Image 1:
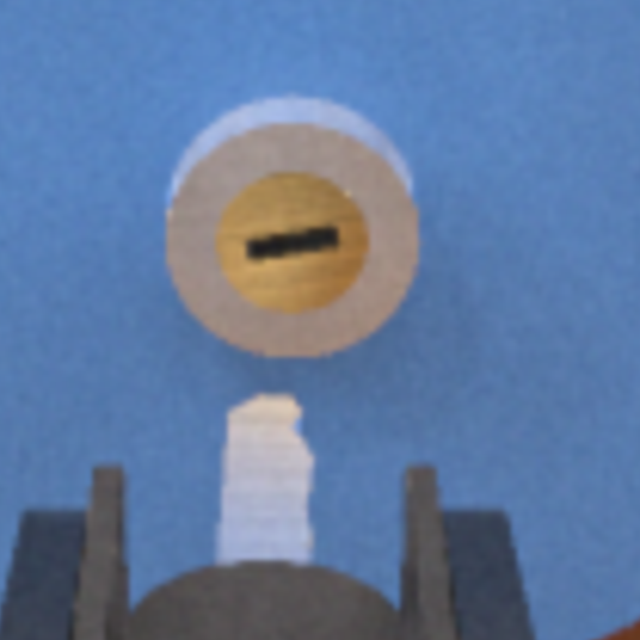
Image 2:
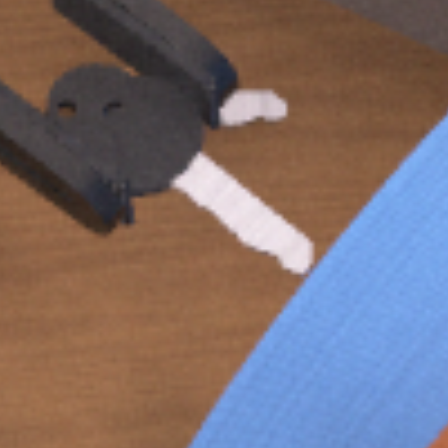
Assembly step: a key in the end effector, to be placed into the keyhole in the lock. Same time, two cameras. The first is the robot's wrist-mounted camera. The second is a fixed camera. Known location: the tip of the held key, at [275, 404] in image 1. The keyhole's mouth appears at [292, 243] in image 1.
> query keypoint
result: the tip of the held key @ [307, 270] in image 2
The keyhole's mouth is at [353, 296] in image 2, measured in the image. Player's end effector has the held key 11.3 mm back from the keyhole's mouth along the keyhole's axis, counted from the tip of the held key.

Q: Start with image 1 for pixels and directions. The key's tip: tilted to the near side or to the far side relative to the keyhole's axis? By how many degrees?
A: near side, 2°
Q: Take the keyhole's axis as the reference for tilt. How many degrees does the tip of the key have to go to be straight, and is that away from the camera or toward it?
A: 2°, away from the camera
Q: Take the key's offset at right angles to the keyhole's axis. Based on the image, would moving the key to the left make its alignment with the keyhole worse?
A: Yes
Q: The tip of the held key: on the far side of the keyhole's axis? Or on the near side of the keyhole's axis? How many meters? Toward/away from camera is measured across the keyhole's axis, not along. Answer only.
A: far side, 0.0111 m
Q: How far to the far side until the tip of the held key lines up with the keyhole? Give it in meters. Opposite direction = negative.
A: -0.0111
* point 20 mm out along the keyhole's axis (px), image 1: [293, 333]
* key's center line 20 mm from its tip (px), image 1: [270, 520]
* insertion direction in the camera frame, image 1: [0.01, -0.44, 0.90]
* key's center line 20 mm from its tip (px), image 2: [222, 201]
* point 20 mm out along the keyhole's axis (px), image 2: [263, 225]
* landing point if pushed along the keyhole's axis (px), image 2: [357, 309]
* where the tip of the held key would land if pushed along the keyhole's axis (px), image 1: [275, 351]
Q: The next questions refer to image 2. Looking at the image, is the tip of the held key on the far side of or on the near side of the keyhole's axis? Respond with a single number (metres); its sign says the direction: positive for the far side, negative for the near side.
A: 0.0112
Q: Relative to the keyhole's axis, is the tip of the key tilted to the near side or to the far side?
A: near side
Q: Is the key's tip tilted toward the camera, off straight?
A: Yes.
